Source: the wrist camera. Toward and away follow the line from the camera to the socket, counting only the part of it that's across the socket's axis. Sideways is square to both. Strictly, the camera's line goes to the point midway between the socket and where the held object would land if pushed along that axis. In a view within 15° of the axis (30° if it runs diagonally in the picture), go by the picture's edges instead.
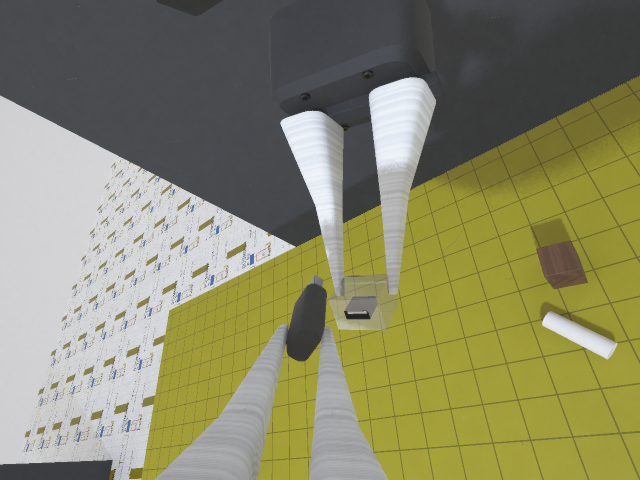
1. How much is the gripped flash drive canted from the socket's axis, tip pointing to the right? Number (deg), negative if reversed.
-15.2
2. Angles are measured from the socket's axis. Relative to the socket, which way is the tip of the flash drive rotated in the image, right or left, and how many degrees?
Left, 15.2 degrees
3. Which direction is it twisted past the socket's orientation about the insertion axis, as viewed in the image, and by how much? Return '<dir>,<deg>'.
counterclockwise,41.5
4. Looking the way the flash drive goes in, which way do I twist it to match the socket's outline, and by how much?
Clockwise, 41.5°
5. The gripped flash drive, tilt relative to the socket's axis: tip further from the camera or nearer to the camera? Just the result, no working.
further
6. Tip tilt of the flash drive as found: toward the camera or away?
As found, the tip is tilted 17.2° away from the camera.
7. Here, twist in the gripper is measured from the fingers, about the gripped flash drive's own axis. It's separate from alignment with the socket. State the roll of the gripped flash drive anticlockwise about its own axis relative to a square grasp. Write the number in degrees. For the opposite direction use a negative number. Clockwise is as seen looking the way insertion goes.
-30.3
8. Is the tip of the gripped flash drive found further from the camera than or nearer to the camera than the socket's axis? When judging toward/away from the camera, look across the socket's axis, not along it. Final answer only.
nearer
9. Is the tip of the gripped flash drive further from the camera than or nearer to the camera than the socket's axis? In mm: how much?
nearer, 2.5 mm
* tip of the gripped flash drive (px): [312, 286]
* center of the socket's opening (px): [356, 315]
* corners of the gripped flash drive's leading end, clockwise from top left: [315, 274], [323, 279], [310, 298], [301, 294]
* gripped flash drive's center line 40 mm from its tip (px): [304, 338]
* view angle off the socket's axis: 42.5 degrees
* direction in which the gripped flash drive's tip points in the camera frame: [0.05, -0.34, 0.94]
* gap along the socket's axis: 4.0 mm
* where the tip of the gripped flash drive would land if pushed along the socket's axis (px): [316, 282]
